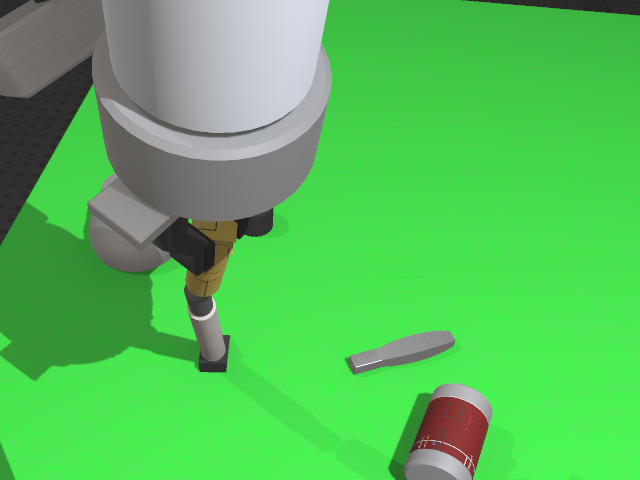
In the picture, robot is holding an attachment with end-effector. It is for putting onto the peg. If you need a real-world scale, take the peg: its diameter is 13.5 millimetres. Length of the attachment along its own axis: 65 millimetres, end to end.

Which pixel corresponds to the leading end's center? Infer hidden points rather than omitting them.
[203, 280]
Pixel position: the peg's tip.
[196, 288]
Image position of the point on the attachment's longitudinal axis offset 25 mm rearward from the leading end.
[207, 262]
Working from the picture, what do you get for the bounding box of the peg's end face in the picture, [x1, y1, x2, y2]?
[187, 279, 205, 296]
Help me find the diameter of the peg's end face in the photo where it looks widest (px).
18 px
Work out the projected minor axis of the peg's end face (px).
17 px
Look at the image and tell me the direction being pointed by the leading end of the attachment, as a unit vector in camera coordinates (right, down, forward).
[-0.23, 0.39, 0.89]
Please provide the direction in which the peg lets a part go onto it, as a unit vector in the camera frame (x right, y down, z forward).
[-0.07, 0.42, 0.91]
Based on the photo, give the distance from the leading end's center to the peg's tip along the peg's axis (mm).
8.8 mm
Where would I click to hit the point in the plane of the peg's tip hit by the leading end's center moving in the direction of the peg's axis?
[204, 286]
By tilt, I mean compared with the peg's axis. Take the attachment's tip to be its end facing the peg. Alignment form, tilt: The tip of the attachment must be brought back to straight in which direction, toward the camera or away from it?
The tip must be brought back 3° toward the camera.
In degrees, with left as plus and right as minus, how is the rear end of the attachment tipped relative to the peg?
-9°
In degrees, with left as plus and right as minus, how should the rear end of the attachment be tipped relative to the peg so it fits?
+9°
